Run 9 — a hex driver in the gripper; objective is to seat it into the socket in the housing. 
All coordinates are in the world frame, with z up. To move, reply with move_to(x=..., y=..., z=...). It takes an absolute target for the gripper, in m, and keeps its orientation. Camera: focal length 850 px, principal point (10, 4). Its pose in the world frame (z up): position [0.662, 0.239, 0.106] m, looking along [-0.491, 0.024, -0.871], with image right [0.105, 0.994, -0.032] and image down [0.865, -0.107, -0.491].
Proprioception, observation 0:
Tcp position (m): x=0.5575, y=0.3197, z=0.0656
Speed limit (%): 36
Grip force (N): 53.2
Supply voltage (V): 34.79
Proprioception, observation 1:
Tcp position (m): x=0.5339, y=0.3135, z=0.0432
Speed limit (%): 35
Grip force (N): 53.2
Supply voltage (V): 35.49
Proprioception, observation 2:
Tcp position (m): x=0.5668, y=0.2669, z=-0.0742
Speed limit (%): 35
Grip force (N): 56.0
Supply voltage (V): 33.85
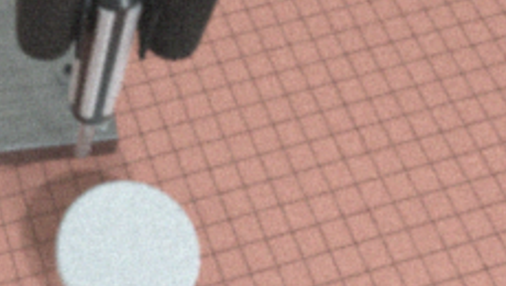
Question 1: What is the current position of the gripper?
x=0.5668, y=0.2669, z=-0.0742
